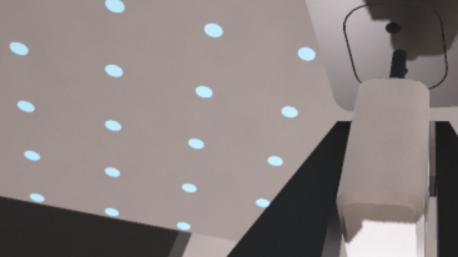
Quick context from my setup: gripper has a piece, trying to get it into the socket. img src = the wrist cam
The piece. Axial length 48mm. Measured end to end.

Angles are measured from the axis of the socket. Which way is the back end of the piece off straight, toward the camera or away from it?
Away from the camera, by 3°.
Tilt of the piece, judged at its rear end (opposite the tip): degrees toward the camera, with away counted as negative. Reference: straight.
-3°
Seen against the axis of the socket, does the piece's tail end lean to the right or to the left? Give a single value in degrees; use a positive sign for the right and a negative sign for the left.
-1
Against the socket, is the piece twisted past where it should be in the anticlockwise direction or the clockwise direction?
clockwise
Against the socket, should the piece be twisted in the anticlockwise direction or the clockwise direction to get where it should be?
anticlockwise
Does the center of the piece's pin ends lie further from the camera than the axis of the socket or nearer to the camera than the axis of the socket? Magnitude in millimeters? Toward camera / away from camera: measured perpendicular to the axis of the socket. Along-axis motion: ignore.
0 mm
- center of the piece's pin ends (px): [401, 74]
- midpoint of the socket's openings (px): [396, 50]
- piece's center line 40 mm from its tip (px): [386, 207]
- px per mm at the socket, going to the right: 3.0
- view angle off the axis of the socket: 45°
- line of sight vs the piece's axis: 51°
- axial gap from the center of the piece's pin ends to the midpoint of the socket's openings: 11 mm
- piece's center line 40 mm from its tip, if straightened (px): [389, 202]
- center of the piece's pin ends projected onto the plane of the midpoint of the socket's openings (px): [403, 49]
